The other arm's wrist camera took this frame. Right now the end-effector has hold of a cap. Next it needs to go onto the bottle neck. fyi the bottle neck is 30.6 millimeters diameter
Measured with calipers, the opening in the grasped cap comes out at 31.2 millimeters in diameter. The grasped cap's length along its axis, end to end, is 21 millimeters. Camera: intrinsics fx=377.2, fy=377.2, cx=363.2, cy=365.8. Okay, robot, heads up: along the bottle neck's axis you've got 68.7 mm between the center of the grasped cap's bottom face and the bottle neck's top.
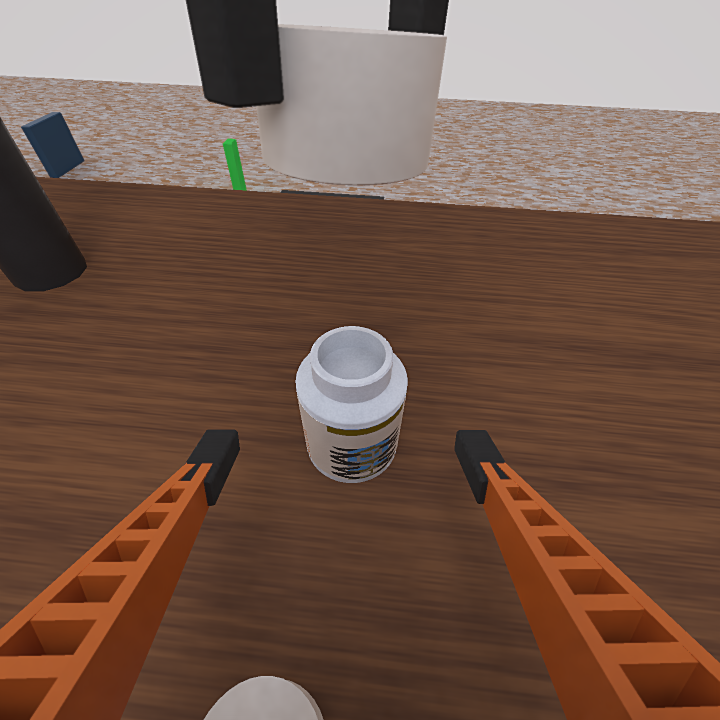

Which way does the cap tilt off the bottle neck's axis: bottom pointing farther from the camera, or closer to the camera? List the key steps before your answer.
If it were straight, the cap would be seen about 70° from end-on
It's seen about 76° from end-on
Its top leans 76 - 70 = 6° farther from the camera, so its bottom points closer to the camera
Answer: Closer
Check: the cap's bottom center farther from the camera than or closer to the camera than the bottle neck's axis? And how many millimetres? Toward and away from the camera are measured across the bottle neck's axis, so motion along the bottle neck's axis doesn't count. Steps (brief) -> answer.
Bottom at (346, 159), bottle neck at (351, 353)
Gap along the axis ≈ 68.7 mm
Pushed straight on, it lands at (349, 368)
Its miss has a component of 14.6 px closer to the camera
Scale that way ≈ 2.06 px/mm
Offset = 14.6 / 2.06 = 7.1 mm
Answer: 7.1 mm closer
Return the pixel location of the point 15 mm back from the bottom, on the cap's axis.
(347, 71)
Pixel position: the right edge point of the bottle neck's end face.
(391, 353)
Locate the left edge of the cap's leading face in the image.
(263, 155)
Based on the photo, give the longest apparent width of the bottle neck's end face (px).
80
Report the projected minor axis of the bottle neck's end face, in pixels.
58
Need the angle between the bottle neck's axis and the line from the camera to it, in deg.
43
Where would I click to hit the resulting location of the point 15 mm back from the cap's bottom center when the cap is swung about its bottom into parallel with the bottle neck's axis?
(345, 73)
